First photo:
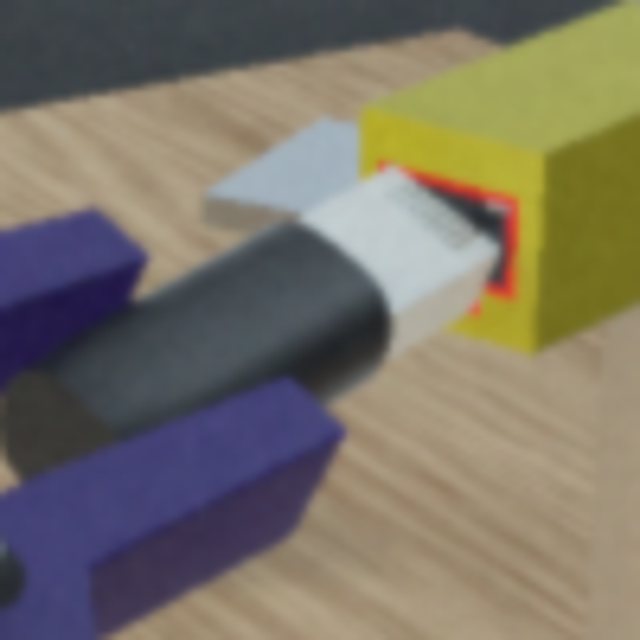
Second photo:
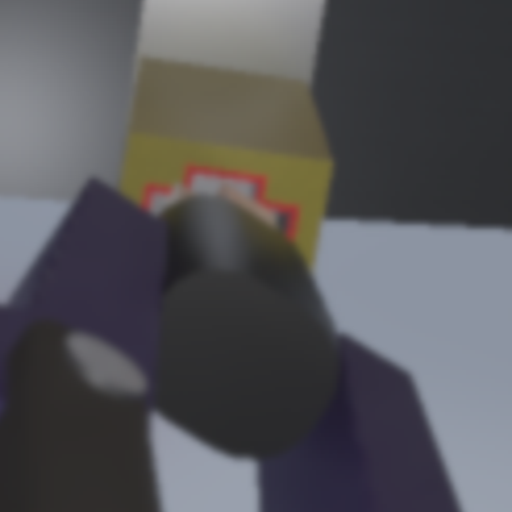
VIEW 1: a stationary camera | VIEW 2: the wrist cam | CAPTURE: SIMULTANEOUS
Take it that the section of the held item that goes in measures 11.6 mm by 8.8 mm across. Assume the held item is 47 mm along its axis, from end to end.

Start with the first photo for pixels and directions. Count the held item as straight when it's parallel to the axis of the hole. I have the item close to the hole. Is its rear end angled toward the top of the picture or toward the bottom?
Bottom

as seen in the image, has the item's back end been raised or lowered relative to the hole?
it's been lowered.

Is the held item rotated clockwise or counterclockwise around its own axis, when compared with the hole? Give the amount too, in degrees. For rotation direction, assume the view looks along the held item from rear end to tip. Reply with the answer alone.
Clockwise, 25°

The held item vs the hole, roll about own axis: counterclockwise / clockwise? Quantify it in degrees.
Clockwise, 25°

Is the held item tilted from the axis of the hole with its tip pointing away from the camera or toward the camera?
Toward
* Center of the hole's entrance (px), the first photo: (445, 229)
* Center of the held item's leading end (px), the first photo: (434, 235)
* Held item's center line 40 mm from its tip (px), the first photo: (119, 420)
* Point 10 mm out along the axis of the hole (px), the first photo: (373, 261)
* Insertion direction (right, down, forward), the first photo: [0.70, -0.25, 0.67]
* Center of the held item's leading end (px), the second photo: (213, 248)
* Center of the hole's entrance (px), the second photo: (215, 242)
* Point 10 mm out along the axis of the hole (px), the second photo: (217, 272)
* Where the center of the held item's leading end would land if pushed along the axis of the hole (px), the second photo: (212, 242)
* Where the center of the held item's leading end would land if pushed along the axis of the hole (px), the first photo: (448, 229)

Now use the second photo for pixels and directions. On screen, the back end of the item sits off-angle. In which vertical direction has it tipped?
Up

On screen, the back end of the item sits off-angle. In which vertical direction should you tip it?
Down
